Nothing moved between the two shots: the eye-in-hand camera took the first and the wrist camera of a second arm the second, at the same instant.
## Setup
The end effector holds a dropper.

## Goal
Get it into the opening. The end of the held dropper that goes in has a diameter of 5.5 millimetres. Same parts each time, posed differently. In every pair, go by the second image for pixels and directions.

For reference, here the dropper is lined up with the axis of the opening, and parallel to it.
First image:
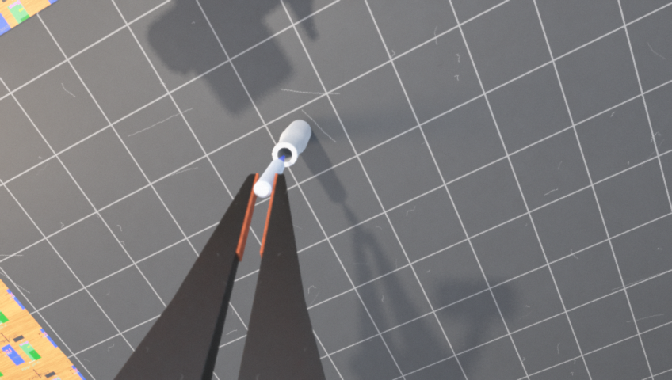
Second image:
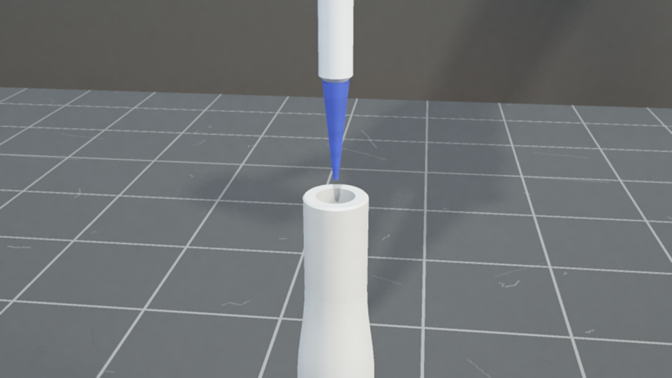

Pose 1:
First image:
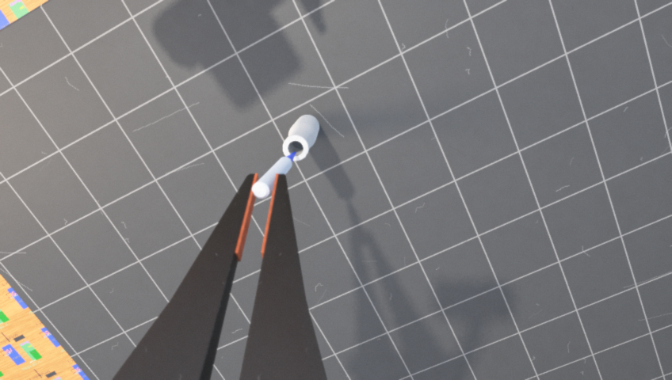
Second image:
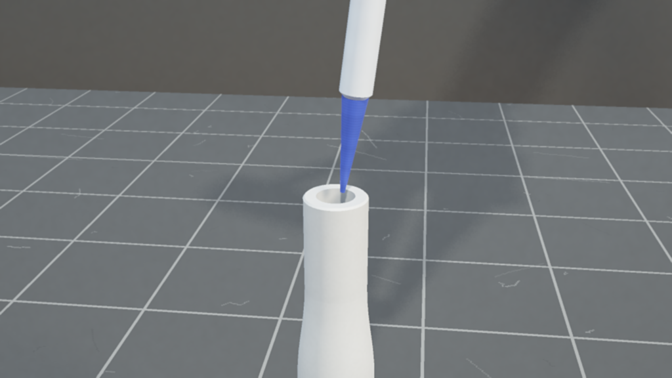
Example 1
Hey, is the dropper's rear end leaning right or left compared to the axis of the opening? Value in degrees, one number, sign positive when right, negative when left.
6.8
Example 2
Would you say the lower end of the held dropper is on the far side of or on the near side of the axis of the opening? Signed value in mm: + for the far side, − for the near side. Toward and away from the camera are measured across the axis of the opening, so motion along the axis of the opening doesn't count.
2
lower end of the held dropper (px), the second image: [342, 191]
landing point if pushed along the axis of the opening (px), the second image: [342, 192]

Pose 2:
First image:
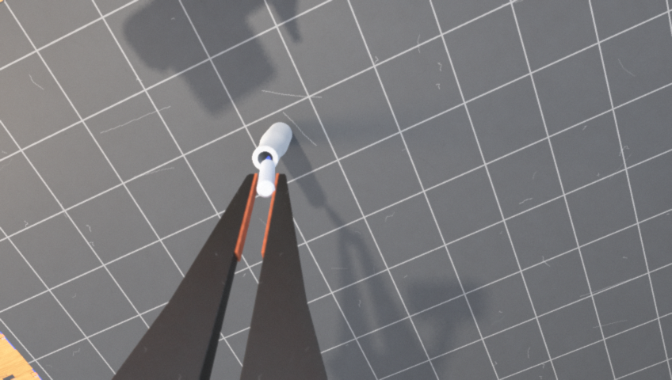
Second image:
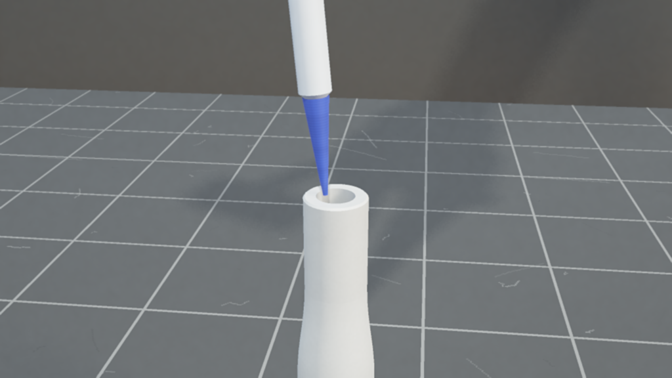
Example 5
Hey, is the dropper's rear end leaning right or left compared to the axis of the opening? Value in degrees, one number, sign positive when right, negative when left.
-5.1
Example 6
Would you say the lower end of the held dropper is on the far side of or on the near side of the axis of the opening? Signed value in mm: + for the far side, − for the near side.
0
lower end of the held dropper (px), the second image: [325, 194]
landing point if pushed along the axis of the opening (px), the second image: [325, 195]
